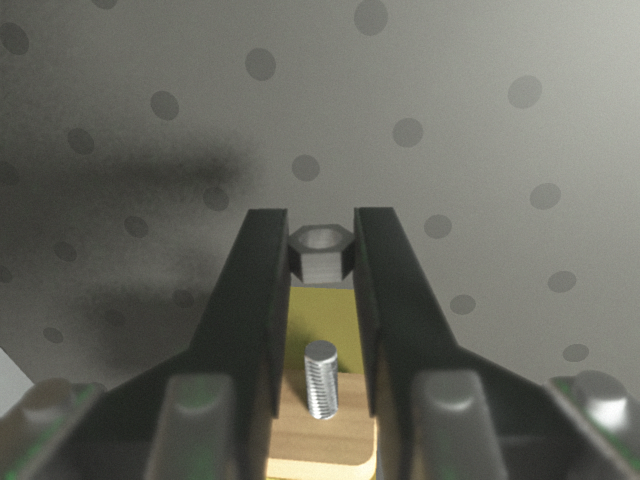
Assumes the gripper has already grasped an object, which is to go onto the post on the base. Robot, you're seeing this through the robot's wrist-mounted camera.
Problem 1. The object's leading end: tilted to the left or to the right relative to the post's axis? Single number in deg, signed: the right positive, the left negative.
+1

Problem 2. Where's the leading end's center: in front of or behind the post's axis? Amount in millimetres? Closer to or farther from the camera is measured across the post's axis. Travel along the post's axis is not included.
In front, 1 mm
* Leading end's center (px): (322, 267)
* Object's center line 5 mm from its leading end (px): (321, 246)
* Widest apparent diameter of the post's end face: 33 px
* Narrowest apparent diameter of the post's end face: 23 px
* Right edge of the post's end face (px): (336, 349)
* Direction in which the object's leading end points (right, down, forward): [0.05, 0.88, 0.47]
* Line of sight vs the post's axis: 47°
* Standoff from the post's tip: 24 mm
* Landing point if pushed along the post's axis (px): (325, 354)
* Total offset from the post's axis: 2 mm
